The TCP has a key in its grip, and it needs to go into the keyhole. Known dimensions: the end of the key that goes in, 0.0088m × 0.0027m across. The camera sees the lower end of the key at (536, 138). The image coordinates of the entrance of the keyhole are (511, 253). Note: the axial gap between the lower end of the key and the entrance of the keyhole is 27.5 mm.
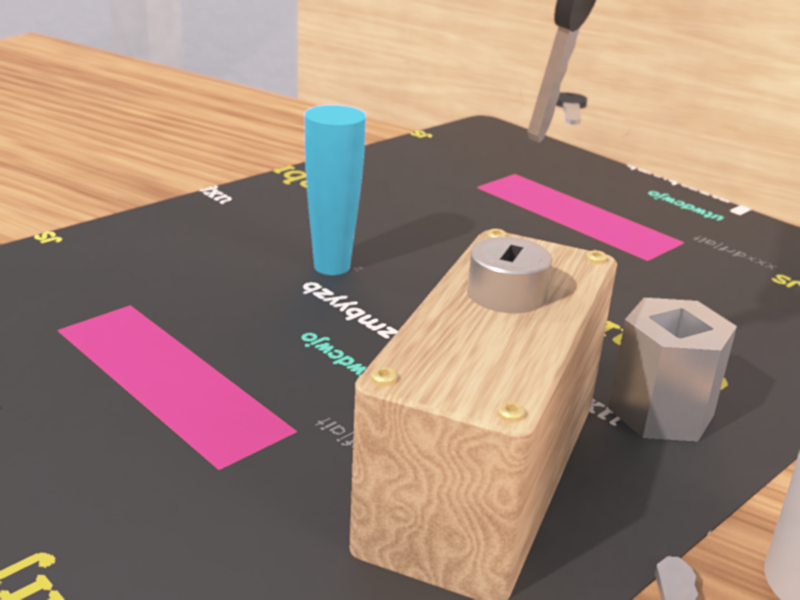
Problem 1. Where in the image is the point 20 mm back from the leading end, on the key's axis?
(559, 60)
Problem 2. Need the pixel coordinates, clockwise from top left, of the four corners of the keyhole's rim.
(510, 244), (523, 247), (512, 262), (499, 259)
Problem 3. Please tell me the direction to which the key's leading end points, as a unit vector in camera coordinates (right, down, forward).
[-0.18, 0.77, 0.61]
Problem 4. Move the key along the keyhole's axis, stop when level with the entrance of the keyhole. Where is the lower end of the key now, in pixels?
(523, 242)
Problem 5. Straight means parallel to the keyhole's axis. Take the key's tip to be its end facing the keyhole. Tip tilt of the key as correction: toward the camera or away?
As correction, the tip should be tilted 8° toward the camera.
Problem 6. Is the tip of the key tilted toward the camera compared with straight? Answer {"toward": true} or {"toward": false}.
{"toward": false}
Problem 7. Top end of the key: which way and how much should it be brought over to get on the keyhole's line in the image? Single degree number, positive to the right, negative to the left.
-9°
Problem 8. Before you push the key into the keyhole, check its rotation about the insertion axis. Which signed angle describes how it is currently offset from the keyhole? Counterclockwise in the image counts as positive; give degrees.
-6°
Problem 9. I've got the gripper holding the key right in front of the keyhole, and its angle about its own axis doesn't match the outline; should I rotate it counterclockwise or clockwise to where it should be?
Rotate it 6° counterclockwise.
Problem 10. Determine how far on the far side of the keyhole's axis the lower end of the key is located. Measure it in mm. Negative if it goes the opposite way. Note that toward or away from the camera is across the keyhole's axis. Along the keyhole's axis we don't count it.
7
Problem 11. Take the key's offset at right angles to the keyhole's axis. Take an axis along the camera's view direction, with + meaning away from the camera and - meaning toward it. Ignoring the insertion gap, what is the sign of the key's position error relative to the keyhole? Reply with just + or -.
+
